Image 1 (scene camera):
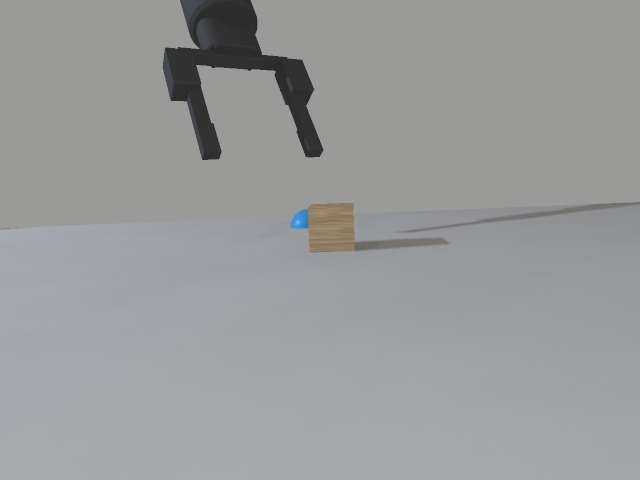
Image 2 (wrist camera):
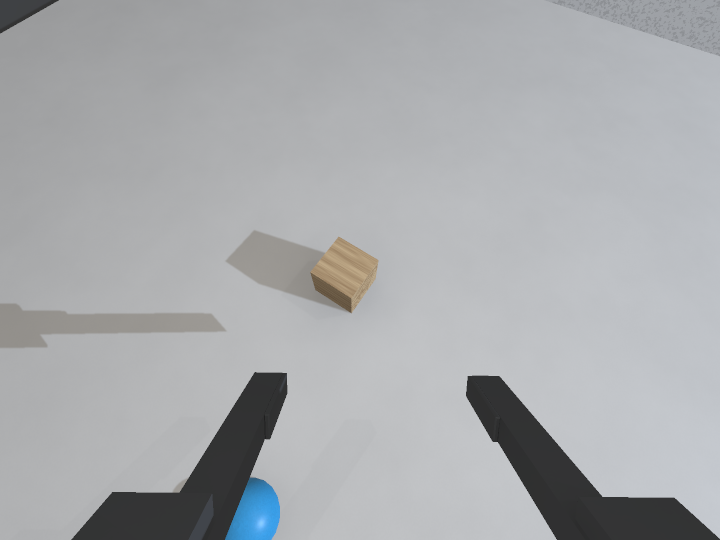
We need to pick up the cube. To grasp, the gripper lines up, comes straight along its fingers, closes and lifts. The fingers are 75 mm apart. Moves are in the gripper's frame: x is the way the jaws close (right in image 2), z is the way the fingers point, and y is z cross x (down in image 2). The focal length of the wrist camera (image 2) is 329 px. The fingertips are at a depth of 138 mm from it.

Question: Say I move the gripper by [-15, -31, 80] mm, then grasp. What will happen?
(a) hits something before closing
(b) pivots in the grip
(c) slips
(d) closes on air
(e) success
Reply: e
